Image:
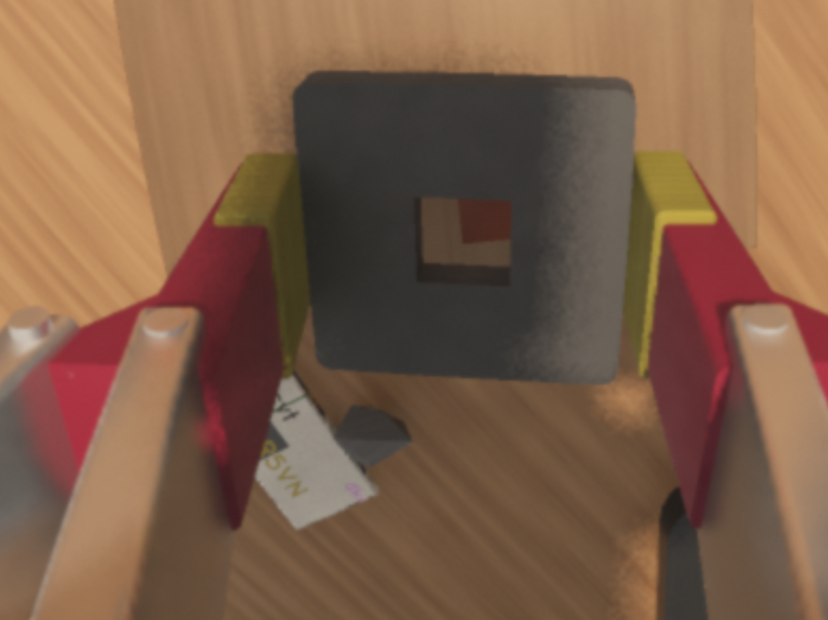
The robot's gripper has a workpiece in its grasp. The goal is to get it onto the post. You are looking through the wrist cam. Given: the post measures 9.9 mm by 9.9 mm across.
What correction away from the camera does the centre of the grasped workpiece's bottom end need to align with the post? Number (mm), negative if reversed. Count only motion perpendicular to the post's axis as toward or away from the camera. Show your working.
Leading end at (467, 223), post at (491, 210)
Gap along the axis ≈ 6.6 mm
Pushed straight on, it lands at (467, 209)
Its miss has a component of 2.0 px towards the camera
Scale that way ≈ 6.2 px/mm
Offset = 2.0 / 6.2 = 0.3 mm
Answer: 0.3
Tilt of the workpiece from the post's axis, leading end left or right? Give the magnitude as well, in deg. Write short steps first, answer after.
Leading end at (467, 223)
10 mm back along its center line: (459, 255)
If it were straight, that would be at (467, 247)
The difference has a component of 8.9 px left
At about 7.29 px/mm, that's 8.9 / 7.29 = 1.2 mm
Its tail end leans asin(1.2 / 10) = 7° that way, so its leading end points right
Answer: Right, 7°
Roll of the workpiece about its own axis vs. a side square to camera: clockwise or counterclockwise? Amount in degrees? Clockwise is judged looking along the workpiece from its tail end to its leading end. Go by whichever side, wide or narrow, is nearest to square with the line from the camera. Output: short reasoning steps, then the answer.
Across its leading end, its midline runs from (314, 218) to (625, 230)
Square to the camera, that would run from (315, 184) to (619, 263)
So it's rolled about 14° counterclockwise
Answer: Counterclockwise, 14°
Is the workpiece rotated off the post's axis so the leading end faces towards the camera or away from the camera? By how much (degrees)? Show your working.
If it were straight, the workpiece would be seen about 19° from end-on
It's seen about 26° from end-on
Its tail end leans 26 - 19 = 7° away from the camera, so its leading end points towards the camera
Answer: Towards, 7°
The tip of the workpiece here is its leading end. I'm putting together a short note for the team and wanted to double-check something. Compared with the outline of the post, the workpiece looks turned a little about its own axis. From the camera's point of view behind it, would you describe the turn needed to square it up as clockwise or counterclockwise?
Counterclockwise
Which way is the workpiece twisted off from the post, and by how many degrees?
Clockwise, 6°
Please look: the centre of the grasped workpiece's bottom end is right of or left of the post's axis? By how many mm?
Left, 3.7 mm
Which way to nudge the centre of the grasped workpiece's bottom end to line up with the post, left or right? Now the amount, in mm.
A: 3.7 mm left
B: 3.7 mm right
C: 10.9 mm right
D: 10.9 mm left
B
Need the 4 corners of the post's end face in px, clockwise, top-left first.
(455, 182), (521, 176), (526, 237), (462, 244)
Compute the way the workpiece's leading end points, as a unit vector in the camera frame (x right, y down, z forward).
[0.13, -0.45, 0.88]
